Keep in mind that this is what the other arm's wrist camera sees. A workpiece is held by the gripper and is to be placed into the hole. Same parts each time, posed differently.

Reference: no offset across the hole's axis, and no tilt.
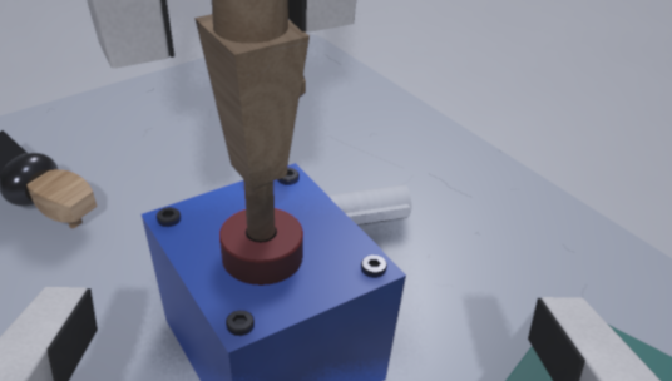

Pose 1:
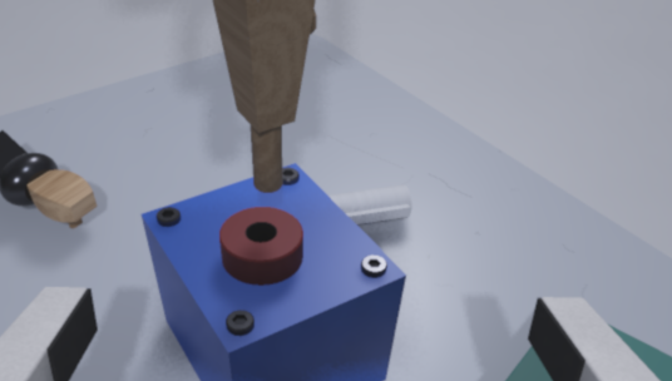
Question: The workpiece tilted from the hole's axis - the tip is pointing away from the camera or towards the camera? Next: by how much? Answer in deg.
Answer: 0.0°
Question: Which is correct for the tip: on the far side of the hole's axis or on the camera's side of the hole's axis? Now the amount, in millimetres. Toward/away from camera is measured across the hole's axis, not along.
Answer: 3.1 mm to the far side
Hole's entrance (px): x=261, y=232

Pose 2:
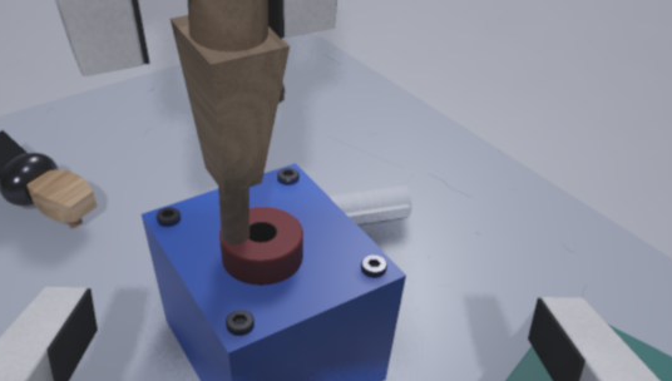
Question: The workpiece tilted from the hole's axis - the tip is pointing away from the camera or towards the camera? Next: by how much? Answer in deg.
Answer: 3.1° away
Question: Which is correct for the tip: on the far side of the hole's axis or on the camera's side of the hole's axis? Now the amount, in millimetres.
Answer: 2.4 mm to the camera's side
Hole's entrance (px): x=261, y=232
